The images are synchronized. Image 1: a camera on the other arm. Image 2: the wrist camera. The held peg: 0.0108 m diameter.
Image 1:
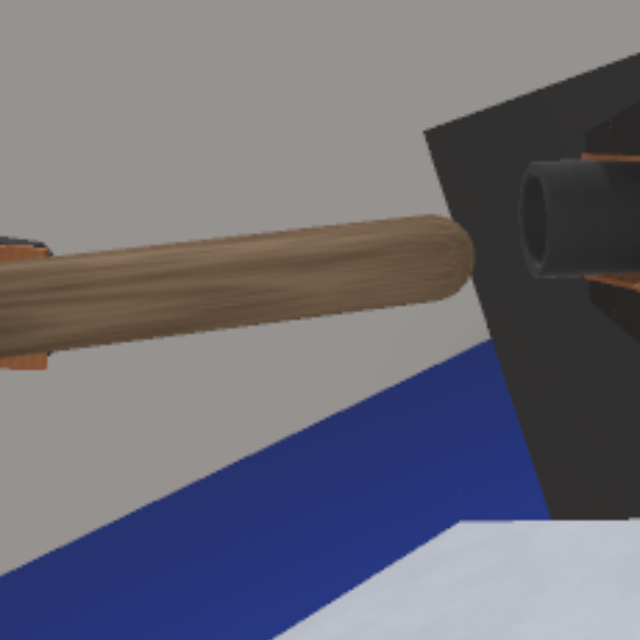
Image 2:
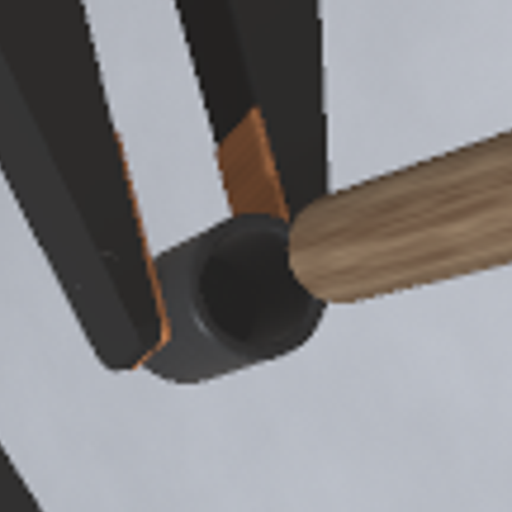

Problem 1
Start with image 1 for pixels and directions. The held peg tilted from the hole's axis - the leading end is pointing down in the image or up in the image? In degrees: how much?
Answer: Up, 4.0°

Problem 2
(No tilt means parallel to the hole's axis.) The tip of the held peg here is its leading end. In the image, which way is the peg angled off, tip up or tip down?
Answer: Tip up

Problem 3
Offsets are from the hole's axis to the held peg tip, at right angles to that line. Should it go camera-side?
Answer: No.

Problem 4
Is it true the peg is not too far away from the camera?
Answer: Yes

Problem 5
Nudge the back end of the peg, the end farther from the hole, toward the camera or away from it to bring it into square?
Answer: Toward the camera

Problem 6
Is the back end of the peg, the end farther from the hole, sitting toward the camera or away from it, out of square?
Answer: Away from it

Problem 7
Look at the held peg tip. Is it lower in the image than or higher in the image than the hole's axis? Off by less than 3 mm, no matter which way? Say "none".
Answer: Lower

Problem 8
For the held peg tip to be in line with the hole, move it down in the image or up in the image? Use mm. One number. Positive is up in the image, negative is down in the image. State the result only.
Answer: 3.8
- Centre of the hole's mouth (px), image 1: (533, 220)
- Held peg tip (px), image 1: (473, 252)
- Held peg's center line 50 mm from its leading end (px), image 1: (39, 305)
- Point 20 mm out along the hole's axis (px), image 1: (376, 226)
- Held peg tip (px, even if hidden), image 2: (320, 254)
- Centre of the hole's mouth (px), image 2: (259, 285)
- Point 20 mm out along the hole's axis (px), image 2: (332, 254)
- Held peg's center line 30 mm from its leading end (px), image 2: (470, 209)
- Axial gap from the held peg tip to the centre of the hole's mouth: 8.2 mm
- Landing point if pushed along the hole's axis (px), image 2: (291, 267)
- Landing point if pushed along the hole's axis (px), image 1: (536, 249)

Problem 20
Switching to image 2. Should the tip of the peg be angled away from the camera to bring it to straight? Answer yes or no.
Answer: yes

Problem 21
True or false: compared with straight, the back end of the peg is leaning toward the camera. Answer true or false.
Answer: false
